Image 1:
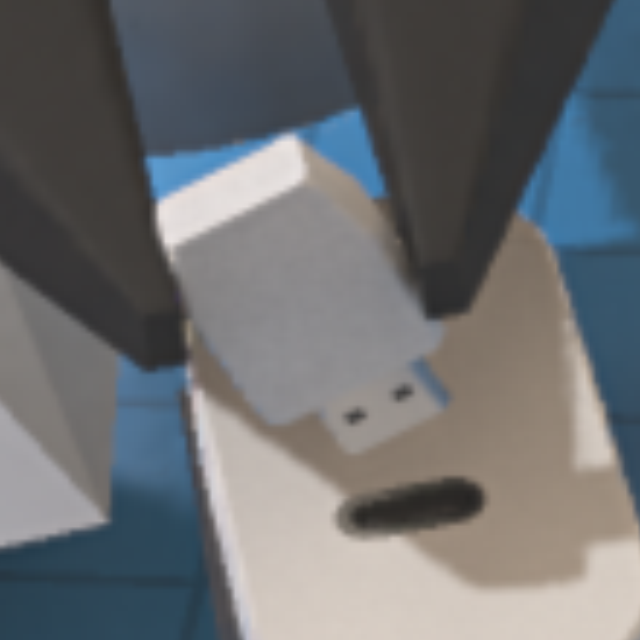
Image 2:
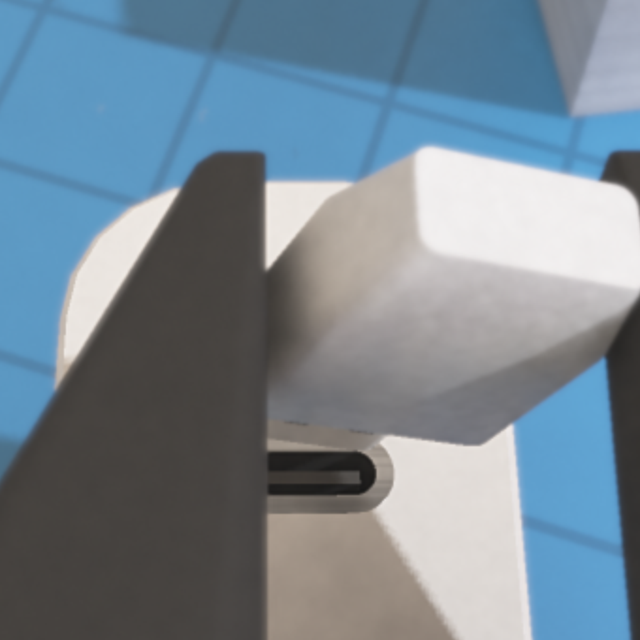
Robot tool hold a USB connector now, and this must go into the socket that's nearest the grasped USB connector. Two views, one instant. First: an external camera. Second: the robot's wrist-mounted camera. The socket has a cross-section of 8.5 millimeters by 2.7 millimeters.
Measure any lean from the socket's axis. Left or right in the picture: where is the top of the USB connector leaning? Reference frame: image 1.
Left

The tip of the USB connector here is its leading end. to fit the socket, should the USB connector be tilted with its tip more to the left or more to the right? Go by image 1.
left

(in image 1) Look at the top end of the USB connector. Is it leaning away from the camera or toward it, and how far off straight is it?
Toward the camera, 3 degrees
